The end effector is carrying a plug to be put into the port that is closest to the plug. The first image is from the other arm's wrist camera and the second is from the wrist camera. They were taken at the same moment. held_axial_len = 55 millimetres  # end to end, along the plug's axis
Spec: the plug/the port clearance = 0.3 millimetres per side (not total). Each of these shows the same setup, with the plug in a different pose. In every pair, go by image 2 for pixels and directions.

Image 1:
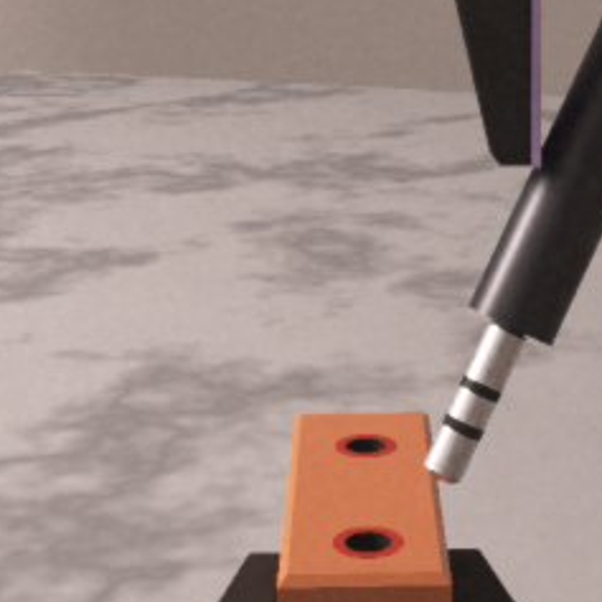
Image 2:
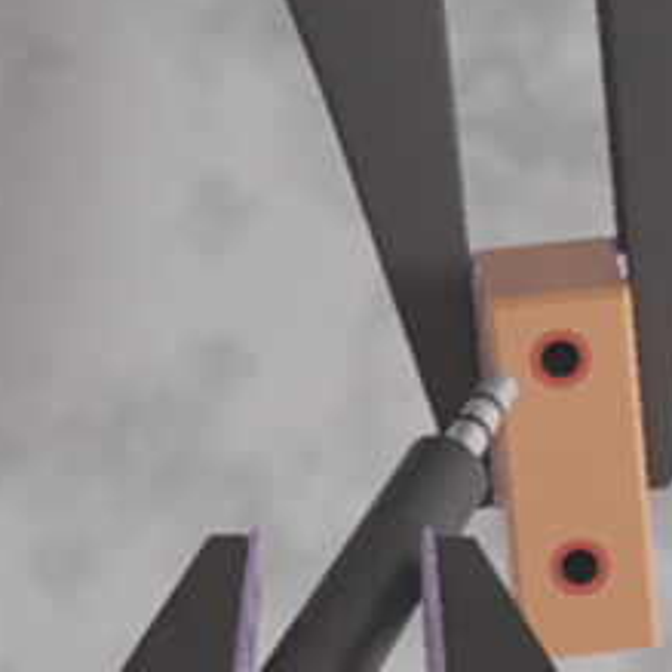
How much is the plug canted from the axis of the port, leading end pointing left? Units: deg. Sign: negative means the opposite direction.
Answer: -28
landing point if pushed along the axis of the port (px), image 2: (498, 360)

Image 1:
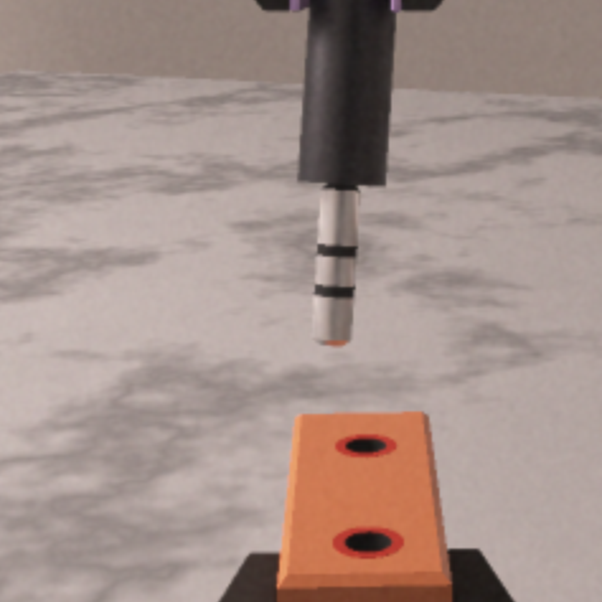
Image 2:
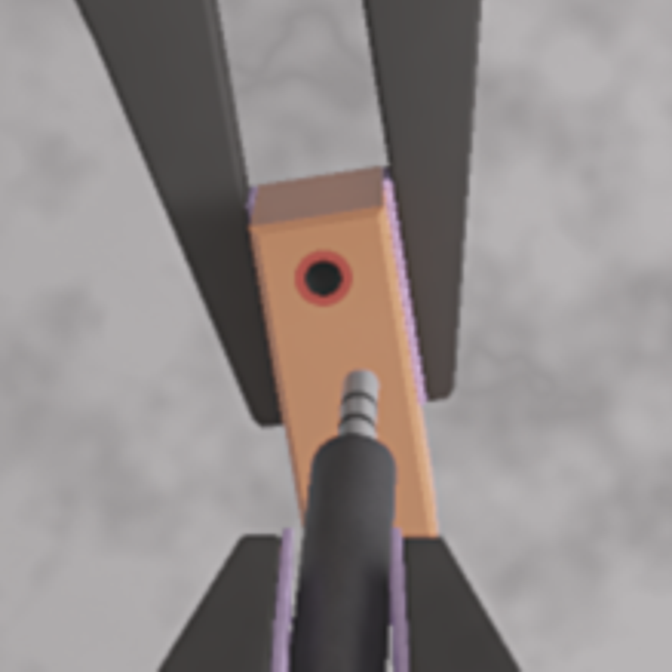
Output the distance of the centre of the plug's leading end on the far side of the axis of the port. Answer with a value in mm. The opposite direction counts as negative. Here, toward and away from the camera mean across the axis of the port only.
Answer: 5.1
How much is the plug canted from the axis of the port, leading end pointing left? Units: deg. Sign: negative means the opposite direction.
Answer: -3
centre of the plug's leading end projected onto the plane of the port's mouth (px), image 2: (360, 326)
